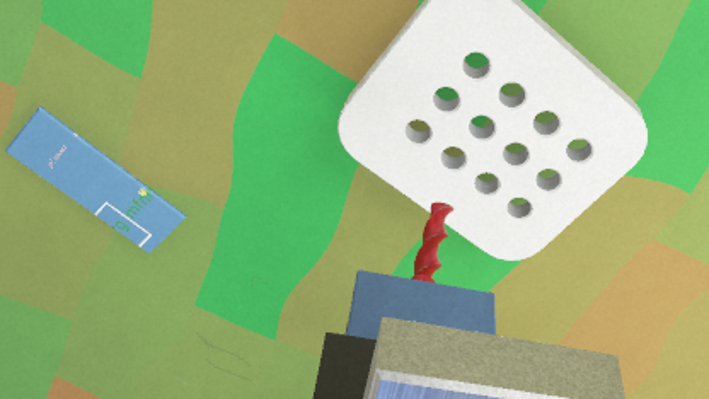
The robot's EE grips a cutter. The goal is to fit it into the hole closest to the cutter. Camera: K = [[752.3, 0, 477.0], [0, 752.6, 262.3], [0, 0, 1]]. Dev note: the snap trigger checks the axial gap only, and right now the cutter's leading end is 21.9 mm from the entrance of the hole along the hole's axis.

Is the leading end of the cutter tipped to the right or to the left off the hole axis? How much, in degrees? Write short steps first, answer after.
Leading end at (442, 207)
30 mm back along its center line: (426, 270)
If it were straight, that would be at (432, 288)
The difference has a component of 7.9 px to the left
At about 5.17 px/mm, that's 7.9 / 5.17 = 1.5 mm
Its back end leans asin(1.5 / 30) = 3° that way, so its leading end points to the right
=> 3° right
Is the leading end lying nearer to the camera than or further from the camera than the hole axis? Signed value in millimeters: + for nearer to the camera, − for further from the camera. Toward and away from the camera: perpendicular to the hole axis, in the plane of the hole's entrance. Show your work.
Leading end at (442, 207), hole at (452, 159)
Gap along the axis ≈ 21.9 mm
Pushed straight in, it lands at (448, 161)
Its miss has a component of 3.3 px further from the camera
Scale that way ≈ 3.54 px/mm
Offset = 3.3 / 3.54 = 0.9 mm
=> -0.9
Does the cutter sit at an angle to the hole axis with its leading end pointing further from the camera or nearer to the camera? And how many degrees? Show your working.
Leading end at (442, 207)
30 mm back along its center line: (426, 270)
If it were straight, that would be at (432, 288)
The difference has a component of 16.4 px nearer to the camera
At about 4.1 px/mm, that's 16.4 / 4.1 = 4.0 mm
Its back end leans asin(4.0 / 30) = 8° that way, so its leading end points further from the camera
=> 8° further
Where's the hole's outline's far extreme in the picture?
(451, 170)
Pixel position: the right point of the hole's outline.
(465, 160)
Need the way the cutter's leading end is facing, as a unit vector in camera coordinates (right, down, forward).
[0.06, -0.47, 0.88]
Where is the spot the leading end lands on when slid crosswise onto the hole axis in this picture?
(447, 204)
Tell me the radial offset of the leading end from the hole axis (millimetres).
1.4
